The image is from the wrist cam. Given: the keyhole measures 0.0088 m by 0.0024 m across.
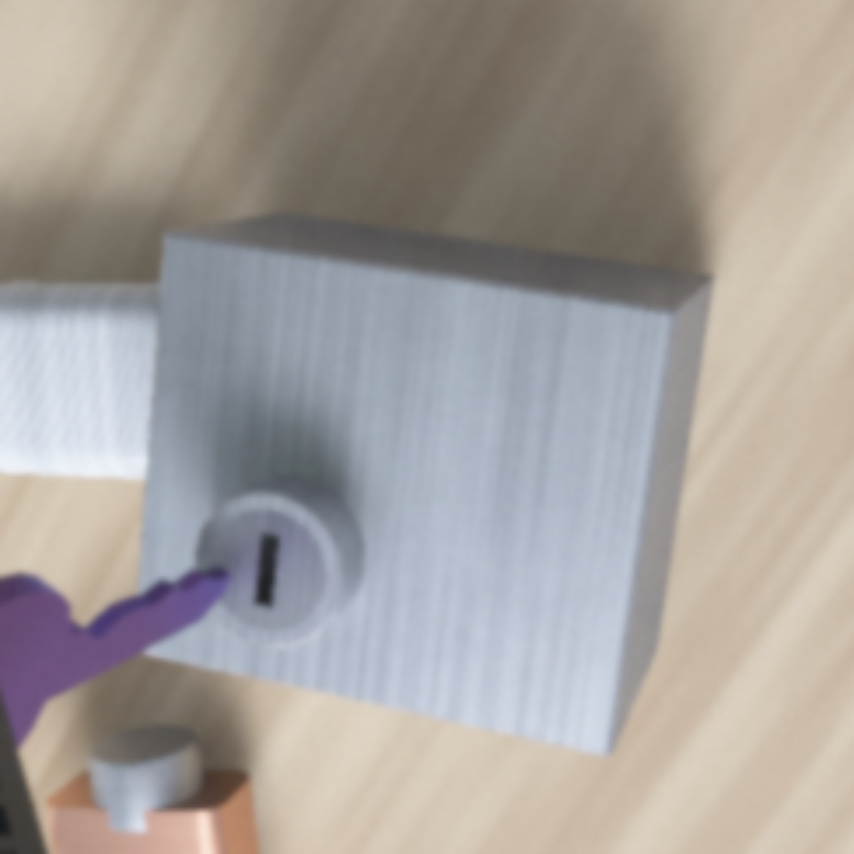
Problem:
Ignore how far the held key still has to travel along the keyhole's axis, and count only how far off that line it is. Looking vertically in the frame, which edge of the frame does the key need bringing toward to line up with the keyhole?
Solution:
The top edge
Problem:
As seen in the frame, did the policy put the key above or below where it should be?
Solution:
Below
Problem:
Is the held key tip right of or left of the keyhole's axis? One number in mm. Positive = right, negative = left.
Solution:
-5.3
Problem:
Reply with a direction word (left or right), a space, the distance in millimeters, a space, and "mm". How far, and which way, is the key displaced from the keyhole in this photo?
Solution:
left 5.3 mm
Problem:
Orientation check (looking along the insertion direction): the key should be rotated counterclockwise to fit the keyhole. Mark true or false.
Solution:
True
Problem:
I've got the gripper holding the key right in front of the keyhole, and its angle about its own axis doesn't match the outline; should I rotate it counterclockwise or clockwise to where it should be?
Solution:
Rotate it 19° counterclockwise.
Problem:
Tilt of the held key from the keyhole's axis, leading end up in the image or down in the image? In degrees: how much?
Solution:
up, 2°
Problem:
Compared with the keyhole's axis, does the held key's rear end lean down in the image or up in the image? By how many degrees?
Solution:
down, 2°
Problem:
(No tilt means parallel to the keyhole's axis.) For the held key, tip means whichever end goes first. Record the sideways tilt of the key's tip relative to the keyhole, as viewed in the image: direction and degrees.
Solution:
Right, 12°
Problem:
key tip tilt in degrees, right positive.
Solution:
12
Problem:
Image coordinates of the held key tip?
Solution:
[221, 578]
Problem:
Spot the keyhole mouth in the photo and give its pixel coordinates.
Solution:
[267, 570]
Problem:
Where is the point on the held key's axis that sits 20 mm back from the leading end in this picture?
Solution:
[108, 634]
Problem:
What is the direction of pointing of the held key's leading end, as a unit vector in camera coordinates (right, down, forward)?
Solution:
[0.45, -0.19, 0.87]
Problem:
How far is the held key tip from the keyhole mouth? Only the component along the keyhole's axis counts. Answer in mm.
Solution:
0.9 mm
